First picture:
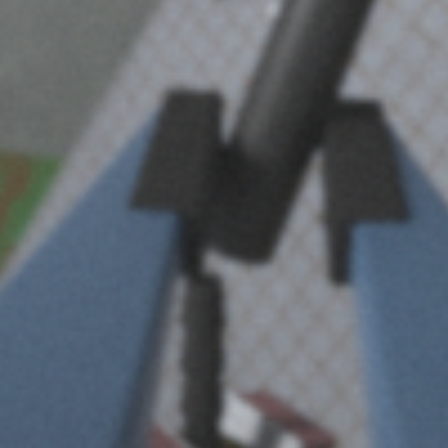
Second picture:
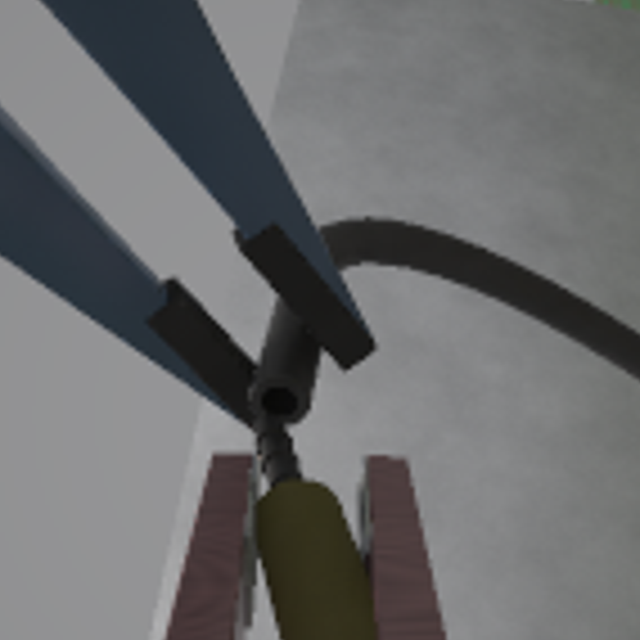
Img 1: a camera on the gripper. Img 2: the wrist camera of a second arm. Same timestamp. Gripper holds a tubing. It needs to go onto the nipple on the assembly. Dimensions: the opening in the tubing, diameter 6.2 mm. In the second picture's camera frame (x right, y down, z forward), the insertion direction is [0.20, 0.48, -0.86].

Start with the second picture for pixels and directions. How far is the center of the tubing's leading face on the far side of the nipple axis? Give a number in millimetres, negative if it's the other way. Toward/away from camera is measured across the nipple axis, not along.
-1
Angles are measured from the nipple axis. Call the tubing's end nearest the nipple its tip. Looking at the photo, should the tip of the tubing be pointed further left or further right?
It should be pointed further right.
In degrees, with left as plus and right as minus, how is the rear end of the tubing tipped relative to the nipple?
-18.5°
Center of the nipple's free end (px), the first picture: (204, 278)
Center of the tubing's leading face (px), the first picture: (231, 247)
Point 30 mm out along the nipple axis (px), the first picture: (212, 34)
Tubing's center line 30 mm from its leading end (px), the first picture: (324, 13)
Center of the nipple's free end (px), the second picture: (268, 425)
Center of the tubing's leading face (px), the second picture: (279, 402)
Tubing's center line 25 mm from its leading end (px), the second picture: (298, 322)
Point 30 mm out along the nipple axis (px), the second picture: (243, 346)
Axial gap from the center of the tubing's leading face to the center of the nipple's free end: 4 mm
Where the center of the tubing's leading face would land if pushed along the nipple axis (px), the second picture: (283, 414)
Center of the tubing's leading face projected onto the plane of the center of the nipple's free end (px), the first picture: (230, 279)
